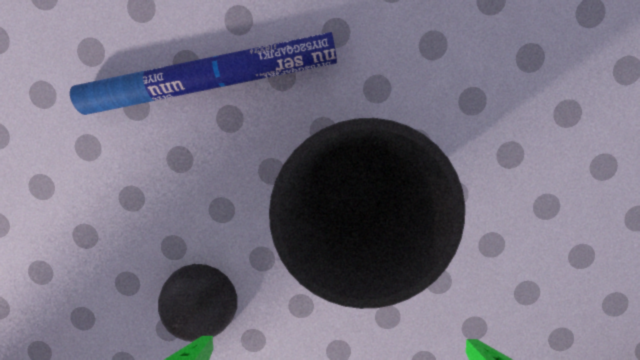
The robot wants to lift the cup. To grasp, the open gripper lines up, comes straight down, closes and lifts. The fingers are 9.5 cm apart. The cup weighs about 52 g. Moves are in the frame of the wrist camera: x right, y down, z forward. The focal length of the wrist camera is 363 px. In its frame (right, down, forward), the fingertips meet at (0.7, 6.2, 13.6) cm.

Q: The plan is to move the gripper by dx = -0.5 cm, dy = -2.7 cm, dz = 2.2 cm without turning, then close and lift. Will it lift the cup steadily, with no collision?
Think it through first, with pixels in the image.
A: Open fingertips: (216, 259) and (433, 261)
Their height above the table: 5.5 cm
Way in: clear.
The fingers overlap it by 3.2 cm from their tips.
They meet a corner or a slope.
That's too steep for friction to hold.
Answer: No

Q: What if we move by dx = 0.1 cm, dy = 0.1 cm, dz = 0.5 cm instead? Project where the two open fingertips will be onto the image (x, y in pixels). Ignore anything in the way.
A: (218, 339) and (462, 342)

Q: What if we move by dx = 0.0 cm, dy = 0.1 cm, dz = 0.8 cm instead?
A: (218, 336) and (457, 339)
